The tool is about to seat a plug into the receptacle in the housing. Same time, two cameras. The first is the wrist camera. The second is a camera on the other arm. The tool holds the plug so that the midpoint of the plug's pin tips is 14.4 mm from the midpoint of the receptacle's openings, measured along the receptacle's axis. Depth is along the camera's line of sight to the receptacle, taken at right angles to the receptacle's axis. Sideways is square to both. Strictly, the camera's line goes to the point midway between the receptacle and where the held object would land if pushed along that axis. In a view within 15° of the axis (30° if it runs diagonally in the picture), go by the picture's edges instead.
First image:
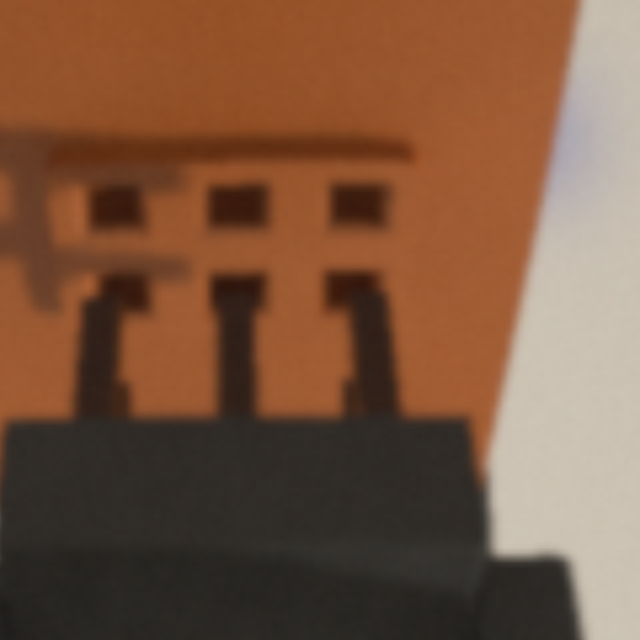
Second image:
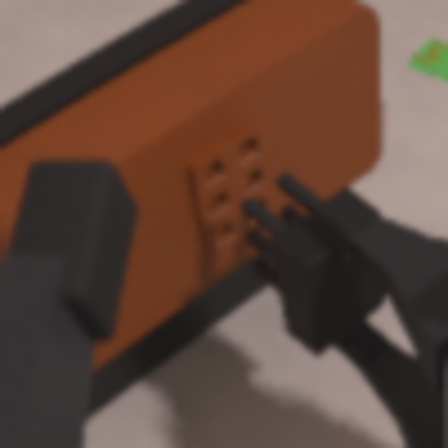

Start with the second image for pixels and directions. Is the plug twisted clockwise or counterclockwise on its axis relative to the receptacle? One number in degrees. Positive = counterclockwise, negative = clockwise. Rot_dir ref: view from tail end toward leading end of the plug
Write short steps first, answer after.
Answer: Across its leading end, its midline runs from (246, 238) to (290, 207)
Matched to the receptacle, that would run from (246, 238) to (290, 207)
So it's rolled about 0°
So: 0

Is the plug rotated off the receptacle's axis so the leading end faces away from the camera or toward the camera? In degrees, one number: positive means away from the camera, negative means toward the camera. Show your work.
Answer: If it were straight, the plug would be seen about 56° from end-on
It's seen about 56° from end-on
Its tail end leans 56 - 56 = 0°
So: 0

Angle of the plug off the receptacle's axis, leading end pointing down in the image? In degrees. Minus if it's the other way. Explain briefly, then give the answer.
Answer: Leading end at (268, 222)
30 mm back along its center line: (345, 285)
If it were straight, that would be at (345, 285)
The difference has a component of 0.3 px up in the image
At about 3.95 px/mm, that's 0.3 / 3.95 = 0.1 mm
Its tail end leans asin(0.1 / 30) = 0° that way
So: 0

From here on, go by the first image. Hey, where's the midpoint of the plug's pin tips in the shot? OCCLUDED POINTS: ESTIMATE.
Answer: (236, 350)

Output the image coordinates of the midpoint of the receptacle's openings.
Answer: (235, 254)

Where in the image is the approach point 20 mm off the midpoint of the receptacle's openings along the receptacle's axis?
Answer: (236, 401)

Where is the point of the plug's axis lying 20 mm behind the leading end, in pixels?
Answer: (238, 522)

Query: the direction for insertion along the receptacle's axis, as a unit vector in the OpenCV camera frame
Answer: [-0.01, -0.84, 0.54]

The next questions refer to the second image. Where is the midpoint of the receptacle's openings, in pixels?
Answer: (236, 192)

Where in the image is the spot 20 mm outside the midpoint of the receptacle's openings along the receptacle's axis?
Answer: (284, 232)

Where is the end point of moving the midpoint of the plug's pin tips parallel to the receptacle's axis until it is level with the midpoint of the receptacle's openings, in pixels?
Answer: (234, 194)

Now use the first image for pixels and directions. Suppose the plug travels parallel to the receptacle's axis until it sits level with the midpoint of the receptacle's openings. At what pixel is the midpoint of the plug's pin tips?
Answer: (234, 247)
